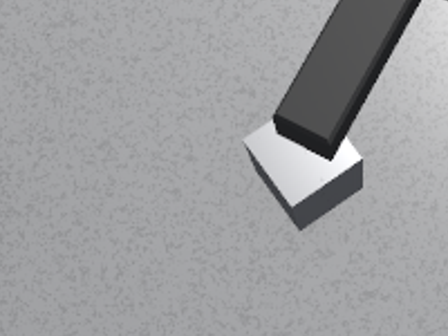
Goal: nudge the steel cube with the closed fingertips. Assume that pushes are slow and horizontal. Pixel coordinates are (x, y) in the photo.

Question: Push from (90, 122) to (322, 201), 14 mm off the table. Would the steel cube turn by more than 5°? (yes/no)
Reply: yes
